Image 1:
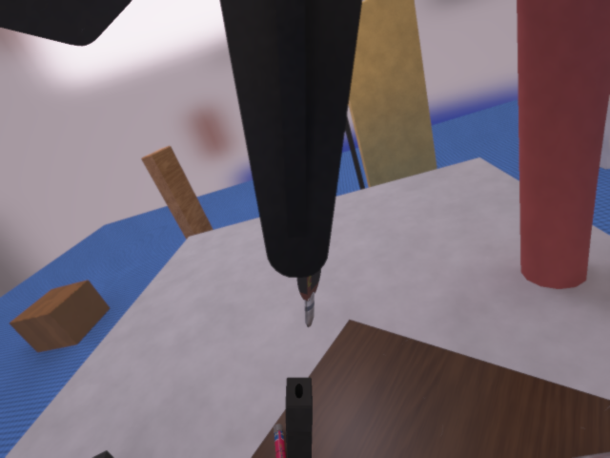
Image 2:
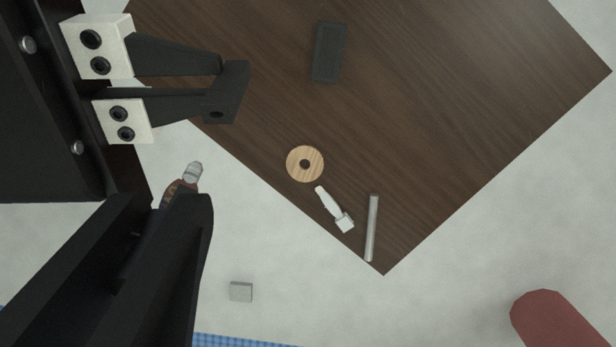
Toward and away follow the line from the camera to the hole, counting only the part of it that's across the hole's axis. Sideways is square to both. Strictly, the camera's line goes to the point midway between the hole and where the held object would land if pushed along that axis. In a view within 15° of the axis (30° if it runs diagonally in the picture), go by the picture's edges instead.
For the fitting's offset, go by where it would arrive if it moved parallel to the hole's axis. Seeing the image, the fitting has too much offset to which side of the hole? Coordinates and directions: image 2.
The right
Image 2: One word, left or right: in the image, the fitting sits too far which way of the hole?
right
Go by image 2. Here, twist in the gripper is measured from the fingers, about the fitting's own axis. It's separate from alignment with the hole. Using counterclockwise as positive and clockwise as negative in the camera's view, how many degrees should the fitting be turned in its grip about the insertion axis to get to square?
+29°
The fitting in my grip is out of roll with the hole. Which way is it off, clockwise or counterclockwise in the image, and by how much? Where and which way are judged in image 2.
Clockwise, by 29°.
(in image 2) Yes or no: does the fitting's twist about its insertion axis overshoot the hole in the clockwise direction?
Yes
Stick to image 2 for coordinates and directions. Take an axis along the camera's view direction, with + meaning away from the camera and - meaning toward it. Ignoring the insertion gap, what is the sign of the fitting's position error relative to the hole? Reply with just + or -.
+
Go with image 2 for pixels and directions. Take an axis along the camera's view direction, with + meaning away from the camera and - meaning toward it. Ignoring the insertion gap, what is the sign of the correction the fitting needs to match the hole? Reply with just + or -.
-
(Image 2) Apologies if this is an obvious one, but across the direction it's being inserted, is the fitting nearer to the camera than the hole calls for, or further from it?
further
